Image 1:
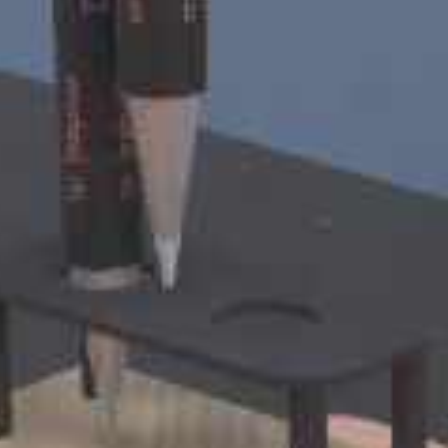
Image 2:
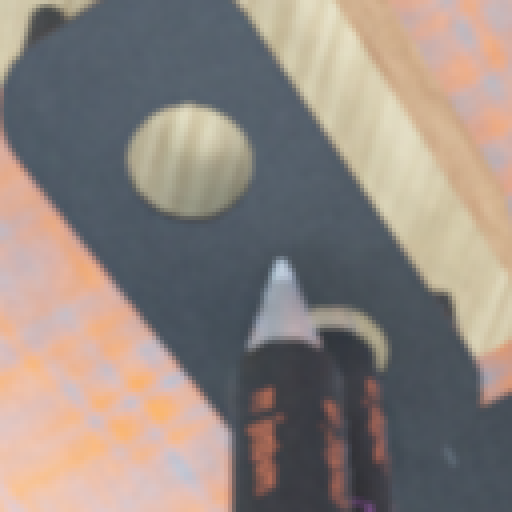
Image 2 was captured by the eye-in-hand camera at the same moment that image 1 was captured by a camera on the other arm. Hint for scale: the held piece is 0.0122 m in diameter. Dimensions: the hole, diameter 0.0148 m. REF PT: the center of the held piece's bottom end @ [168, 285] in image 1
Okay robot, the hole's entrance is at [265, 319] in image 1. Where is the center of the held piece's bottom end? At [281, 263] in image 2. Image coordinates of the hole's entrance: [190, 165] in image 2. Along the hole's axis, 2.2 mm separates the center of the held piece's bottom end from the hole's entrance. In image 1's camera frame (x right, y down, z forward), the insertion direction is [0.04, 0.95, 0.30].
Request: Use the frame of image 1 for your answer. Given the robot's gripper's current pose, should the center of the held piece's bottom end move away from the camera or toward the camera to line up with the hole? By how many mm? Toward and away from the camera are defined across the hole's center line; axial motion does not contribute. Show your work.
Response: Image 1: leading end at [168, 285], hole at [265, 319]
Image 2: leading end at [281, 263], hole at [190, 165]
Let g be the gap along the axis, d the offset away from image 1's camera, and s the offset to the right in image 1
s ≈ -13.3 mm
In image 1 it looks 5.0 mm out along the axis: 0.94 g + 0.34 d + 0.01 s = 5.0
In image 2 it looks 10.8 mm out along the axis: 0.41 g + 0.9 d - 0.16 s = 10.8
Solving: g = 2.4 mm, d = 8.6 mm
=> 8.6 mm toward
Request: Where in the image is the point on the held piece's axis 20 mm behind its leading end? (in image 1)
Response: [165, 148]
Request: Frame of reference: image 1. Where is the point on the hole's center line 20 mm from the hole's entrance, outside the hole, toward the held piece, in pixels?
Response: [263, 180]
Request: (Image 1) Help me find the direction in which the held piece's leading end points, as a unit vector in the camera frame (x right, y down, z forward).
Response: [0.04, 0.95, 0.30]
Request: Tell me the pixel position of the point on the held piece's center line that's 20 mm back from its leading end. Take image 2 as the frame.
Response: [284, 346]
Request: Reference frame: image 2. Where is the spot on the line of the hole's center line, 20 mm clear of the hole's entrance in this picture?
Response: [186, 242]
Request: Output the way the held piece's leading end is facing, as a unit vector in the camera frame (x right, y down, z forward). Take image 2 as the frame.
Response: [-0.06, -0.60, 0.80]
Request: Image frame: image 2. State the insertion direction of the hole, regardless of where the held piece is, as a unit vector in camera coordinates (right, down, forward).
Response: [-0.06, -0.60, 0.80]
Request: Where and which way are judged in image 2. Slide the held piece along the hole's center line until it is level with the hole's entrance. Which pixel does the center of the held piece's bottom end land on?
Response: [281, 255]
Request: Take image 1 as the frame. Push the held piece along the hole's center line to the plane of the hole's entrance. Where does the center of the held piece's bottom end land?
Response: [169, 299]
